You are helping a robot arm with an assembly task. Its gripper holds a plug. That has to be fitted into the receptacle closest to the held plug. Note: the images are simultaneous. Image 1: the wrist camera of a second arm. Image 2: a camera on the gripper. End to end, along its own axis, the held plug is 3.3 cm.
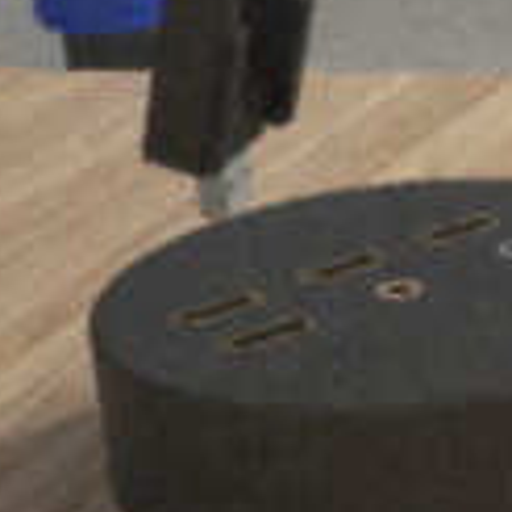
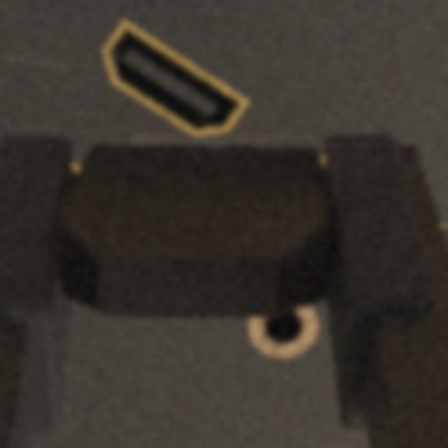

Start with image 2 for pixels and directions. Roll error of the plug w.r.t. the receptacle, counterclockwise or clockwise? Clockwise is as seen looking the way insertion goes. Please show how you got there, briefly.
Across its tip, its midline runs from (134,155) to (281,156)
Matched to the receptacle, that would run from (146,116) to (268,195)
So it's rolled about 34° counterclockwise
Answer: Counterclockwise
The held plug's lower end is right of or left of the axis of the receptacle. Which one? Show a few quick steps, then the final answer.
Tip at (207,156), receptacle at (170,85)
Gap along the axis ≈ 17.6 mm
Pushed straight in, it lands at (208,108)
Its miss has a component of 38.7 px right
Scale that way ≈ 9.41 px/mm
Offset = 38.7 / 9.41 = 4.1 mm
Answer: Right
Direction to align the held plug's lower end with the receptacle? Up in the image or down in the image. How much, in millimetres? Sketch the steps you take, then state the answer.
Tip at (207,156), receptacle at (170,85)
Gap along the axis ≈ 17.6 mm
Pushed straight in, it lands at (208,108)
Its miss has a component of 23.3 px down in the image
Scale that way ≈ 9.01 px/mm
Offset = 23.3 / 9.01 = 2.6 mm
Answer: Up, 2.6 mm
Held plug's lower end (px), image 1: (230,202)
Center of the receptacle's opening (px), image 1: (218,309)
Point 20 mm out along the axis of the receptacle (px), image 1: (203,196)
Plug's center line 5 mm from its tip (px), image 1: (225,174)
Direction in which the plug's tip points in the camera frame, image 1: [0.13, 0.95, 0.29]
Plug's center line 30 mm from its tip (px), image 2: (191,270)
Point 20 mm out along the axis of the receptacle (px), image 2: (163,137)
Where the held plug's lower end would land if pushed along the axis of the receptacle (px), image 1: (242,301)
